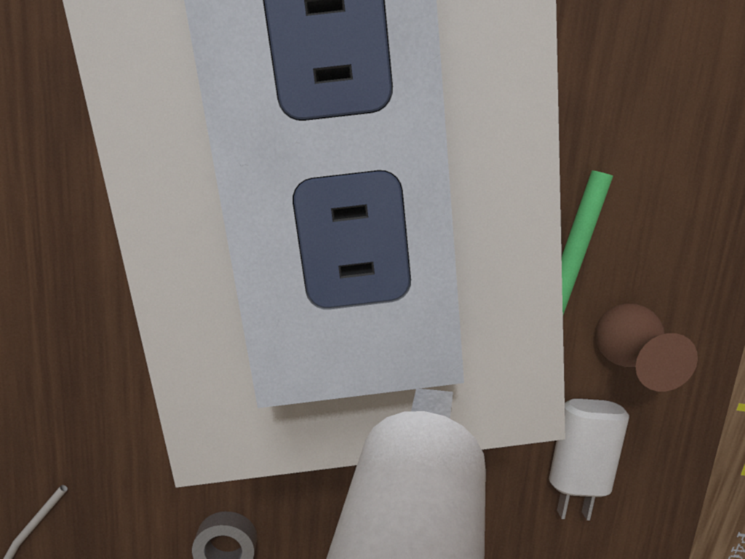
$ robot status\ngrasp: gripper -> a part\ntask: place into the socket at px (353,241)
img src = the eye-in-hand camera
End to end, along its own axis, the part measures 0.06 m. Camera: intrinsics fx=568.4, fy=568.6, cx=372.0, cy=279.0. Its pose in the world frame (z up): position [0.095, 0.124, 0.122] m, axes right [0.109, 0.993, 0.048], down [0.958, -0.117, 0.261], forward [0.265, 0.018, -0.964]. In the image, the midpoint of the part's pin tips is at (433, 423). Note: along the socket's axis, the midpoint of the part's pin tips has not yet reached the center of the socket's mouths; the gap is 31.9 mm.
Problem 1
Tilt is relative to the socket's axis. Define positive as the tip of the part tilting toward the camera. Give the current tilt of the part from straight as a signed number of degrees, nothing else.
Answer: 3
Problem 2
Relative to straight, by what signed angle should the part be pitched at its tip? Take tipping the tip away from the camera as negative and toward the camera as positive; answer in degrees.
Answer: -3°
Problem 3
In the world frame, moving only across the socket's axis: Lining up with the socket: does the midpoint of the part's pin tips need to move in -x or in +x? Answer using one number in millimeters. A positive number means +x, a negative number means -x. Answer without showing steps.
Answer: -27.7
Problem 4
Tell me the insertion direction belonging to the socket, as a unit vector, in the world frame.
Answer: [0.00, 0.00, -1.00]
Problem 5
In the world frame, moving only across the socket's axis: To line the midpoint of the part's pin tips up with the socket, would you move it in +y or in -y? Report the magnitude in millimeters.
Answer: -y, 10.5 mm
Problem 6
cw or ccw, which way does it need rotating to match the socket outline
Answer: ccw
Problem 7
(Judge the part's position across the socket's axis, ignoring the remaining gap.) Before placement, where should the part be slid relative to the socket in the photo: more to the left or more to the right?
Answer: It should be slid more to the left.
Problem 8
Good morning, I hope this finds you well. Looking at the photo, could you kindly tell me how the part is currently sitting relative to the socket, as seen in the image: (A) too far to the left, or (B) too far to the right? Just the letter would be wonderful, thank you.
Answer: B
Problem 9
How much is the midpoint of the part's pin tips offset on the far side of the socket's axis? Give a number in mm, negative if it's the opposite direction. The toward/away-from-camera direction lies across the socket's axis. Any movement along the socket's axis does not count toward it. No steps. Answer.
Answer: 28.6
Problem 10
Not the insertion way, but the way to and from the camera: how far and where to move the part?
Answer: 28.6 mm closer to the camera
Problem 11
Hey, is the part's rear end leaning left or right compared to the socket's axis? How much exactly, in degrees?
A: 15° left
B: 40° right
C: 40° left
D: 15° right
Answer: A
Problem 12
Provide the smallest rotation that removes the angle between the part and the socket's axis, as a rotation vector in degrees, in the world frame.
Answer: [-14, -5, 0]
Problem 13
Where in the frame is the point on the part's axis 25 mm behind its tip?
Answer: (416, 531)
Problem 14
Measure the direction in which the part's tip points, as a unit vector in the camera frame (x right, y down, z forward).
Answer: [0.19, -0.36, 0.91]
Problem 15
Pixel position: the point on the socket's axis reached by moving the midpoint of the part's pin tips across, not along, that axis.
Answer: (356, 280)
